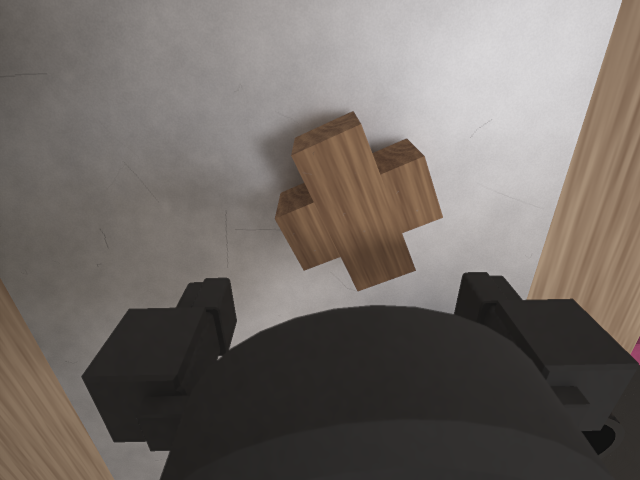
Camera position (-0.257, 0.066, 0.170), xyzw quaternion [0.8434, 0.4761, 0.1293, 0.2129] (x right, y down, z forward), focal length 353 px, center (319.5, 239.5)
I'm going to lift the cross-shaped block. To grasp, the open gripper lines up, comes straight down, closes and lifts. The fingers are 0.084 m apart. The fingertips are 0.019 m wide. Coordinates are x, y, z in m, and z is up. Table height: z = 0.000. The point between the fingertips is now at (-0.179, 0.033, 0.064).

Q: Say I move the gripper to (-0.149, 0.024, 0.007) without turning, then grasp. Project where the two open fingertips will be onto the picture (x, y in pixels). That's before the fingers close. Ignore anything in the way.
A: (274, 279) and (423, 276)

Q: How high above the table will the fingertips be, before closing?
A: 0.007 m

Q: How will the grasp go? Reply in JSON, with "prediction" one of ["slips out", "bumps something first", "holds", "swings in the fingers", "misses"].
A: {"prediction": "slips out"}

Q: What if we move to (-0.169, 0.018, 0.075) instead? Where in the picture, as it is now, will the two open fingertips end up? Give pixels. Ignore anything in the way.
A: (212, 355) and (437, 350)

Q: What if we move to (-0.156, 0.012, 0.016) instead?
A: (246, 289) and (402, 286)
